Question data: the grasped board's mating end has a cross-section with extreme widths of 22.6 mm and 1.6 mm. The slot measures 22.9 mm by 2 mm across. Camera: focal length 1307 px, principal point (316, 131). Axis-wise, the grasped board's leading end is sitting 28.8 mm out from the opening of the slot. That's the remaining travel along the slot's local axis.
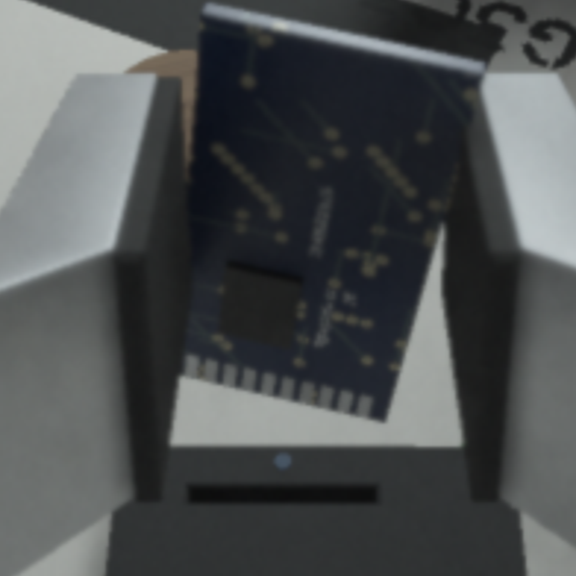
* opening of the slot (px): (282, 494)
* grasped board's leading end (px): (279, 393)
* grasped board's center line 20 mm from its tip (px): (302, 269)
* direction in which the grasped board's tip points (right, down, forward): [-0.12, 0.71, 0.69]
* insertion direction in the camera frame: [-0.01, 0.65, 0.76]
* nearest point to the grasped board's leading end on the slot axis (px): (279, 373)
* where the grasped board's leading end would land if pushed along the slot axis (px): (283, 512)

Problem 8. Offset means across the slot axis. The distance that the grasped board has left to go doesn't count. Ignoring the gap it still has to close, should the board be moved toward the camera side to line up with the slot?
No

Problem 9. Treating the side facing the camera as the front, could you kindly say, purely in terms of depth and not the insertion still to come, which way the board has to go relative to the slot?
Toward the back

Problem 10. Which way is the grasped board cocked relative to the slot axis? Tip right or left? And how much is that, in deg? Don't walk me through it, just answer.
left, 7°

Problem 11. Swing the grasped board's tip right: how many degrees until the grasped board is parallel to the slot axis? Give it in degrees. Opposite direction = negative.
7

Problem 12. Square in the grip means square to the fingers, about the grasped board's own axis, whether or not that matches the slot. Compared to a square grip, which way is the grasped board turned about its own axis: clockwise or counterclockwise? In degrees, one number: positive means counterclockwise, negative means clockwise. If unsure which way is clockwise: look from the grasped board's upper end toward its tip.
-11

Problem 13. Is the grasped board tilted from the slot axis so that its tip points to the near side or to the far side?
near side

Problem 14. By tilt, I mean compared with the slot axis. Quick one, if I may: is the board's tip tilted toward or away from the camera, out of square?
Toward

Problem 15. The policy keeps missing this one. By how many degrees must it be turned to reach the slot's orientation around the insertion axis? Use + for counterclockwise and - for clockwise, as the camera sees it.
11°

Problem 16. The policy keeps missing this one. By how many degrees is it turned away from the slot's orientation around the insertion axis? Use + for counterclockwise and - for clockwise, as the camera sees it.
-11°
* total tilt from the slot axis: 9°
